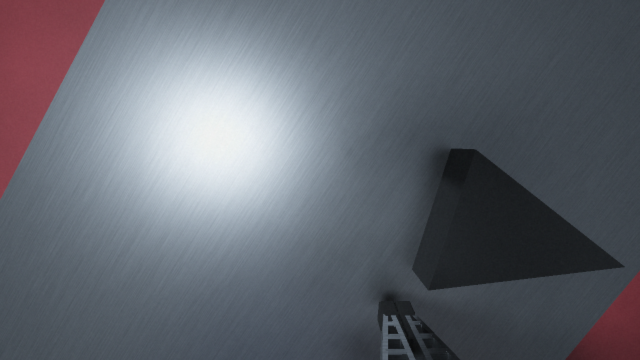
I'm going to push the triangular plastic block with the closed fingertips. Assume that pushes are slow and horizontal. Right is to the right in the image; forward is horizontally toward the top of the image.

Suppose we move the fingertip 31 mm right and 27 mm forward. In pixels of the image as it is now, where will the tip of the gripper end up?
[457, 258]

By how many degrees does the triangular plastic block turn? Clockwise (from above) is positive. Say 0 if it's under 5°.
13

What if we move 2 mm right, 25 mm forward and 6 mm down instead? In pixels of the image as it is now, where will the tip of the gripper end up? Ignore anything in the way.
[395, 258]
